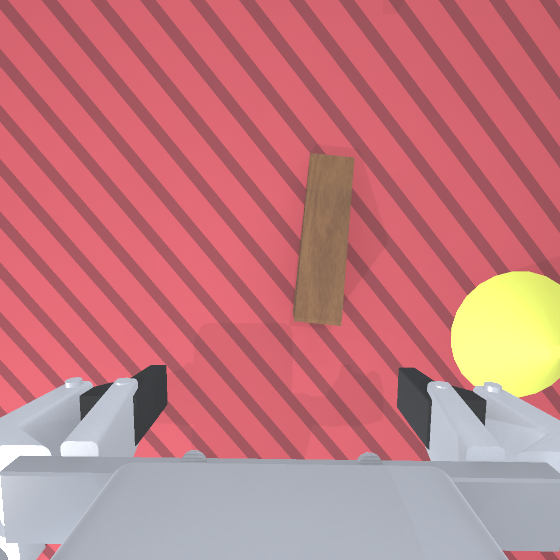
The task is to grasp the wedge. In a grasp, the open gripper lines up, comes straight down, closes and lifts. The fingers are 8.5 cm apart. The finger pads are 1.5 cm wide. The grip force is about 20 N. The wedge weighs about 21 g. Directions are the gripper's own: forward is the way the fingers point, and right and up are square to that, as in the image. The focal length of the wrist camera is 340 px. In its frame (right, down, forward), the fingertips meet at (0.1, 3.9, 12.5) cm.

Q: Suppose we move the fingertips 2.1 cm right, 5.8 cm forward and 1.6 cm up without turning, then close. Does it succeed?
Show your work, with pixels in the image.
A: Open fingertips: (243, 312) and (402, 314)
Their height above the table: 2.9 cm
Way in: clear.
Between the pads: nothing. They close 0.4 cm short of it.
Answer: No
